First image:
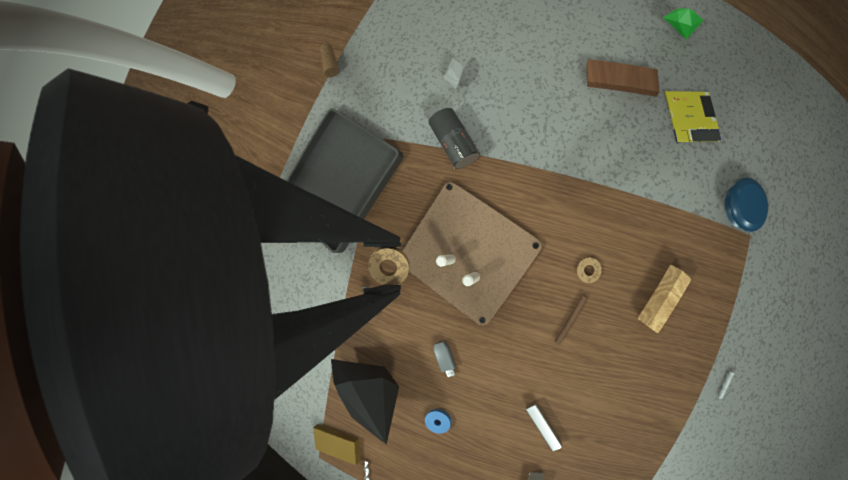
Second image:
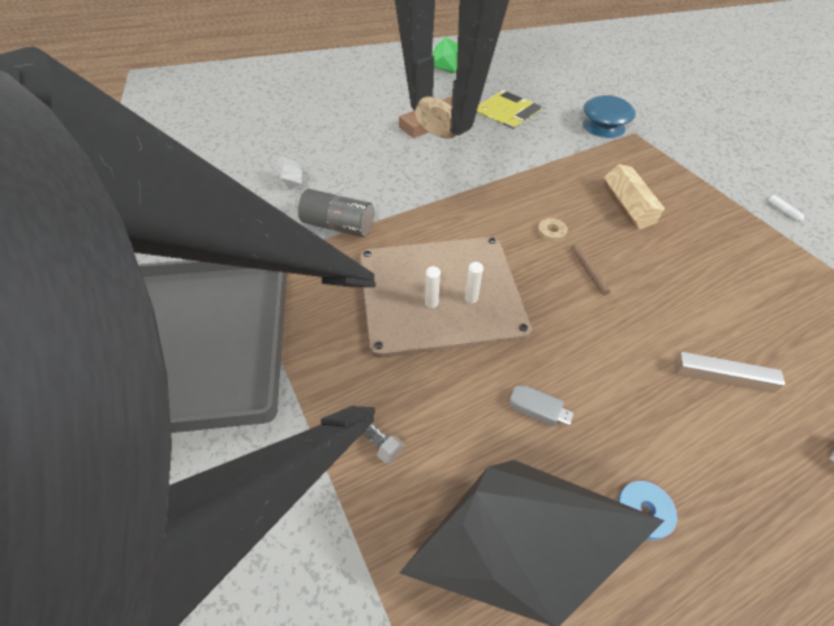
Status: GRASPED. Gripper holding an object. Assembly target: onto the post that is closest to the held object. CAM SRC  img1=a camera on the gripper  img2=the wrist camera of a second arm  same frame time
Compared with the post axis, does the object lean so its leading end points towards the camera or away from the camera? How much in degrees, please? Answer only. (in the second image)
Away, 3°
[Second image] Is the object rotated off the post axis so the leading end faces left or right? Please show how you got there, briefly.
Leading end at (436, 121)
10 mm back along its center line: (447, 103)
If it were straight, that would be at (437, 100)
The difference has a component of 9.8 px right
At about 2.34 px/mm, that's 9.8 / 2.34 = 4.2 mm
Its back end leans asin(4.2 / 10) = 25° that way, so its leading end points left
=> Left
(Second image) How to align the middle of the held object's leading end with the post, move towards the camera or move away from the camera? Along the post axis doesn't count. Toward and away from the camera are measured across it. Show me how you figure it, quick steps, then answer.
The second image: leading end at (436, 121), post at (433, 270)
The first image: leading end at (389, 264), post at (440, 261)
Let g be the gap along the axis, d the offset away from the second image's camera, and s the offset to the right in the second image
s ≈ -1.6 mm
In the second image it looks 65.7 mm out along the axis: 0.68 g + 0.73 d = 65.7
In the first image it looks 26.6 mm out along the axis: 0.3 g - 0.8 d - 0.52 s = 26.6
Solving: g = 93.5 mm, d = 2.9 mm
=> Towards
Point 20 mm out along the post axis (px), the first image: (432, 262)
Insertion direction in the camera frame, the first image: [0.33, 0.00, 0.94]
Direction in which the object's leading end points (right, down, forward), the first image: [0.06, -0.34, 0.94]
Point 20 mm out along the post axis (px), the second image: (434, 246)
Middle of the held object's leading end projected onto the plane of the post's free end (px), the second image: (430, 266)
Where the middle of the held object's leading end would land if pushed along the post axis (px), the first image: (441, 256)
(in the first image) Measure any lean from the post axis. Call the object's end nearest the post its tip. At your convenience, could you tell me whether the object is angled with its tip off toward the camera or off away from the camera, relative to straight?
Away
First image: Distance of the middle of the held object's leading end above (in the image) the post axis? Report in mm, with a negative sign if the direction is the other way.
+3.0
